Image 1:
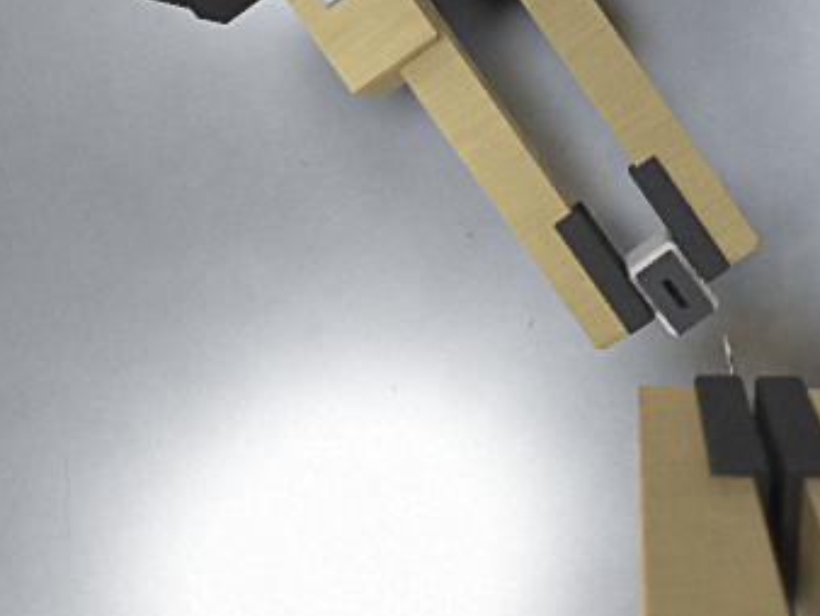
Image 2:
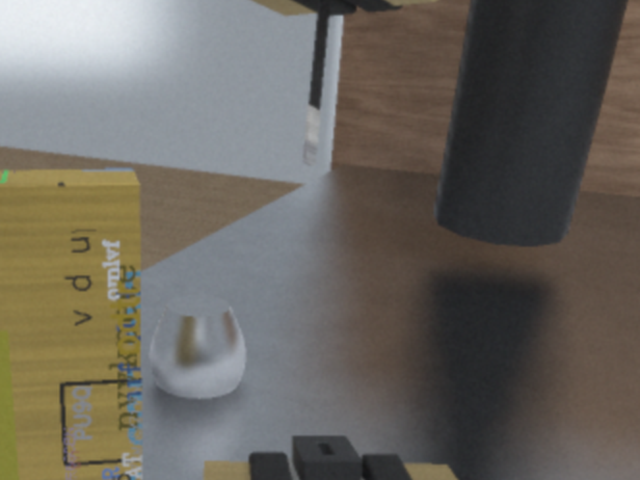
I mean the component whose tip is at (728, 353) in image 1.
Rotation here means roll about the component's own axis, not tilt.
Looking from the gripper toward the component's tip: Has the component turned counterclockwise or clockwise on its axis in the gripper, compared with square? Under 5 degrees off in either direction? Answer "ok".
counterclockwise
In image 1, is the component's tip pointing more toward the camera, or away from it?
away
